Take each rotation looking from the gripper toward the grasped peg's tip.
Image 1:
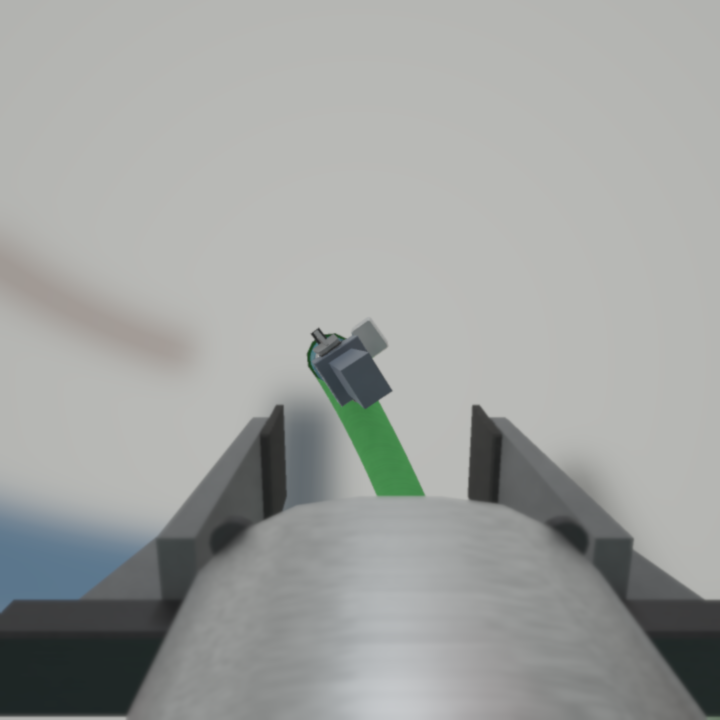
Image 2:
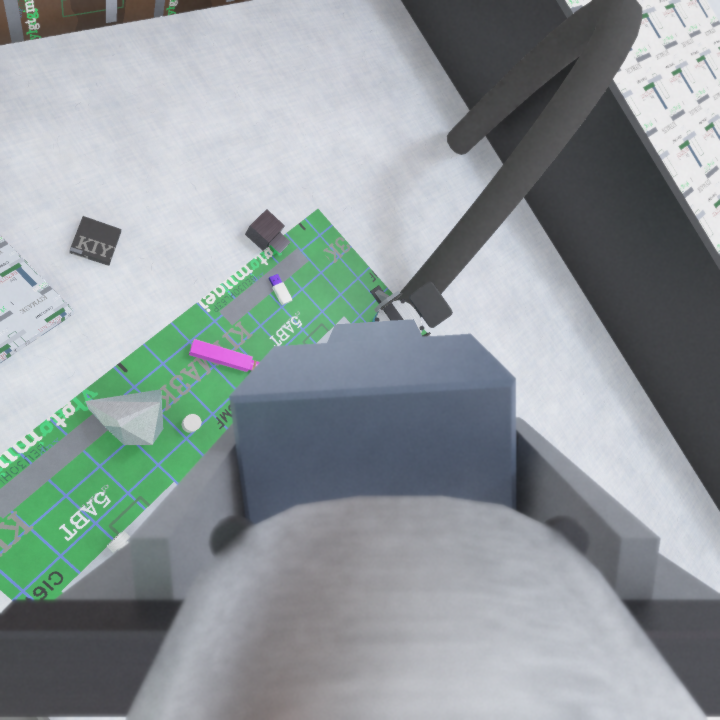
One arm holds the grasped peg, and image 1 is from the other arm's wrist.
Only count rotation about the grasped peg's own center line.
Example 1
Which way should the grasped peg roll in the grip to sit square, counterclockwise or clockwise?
Clockwise
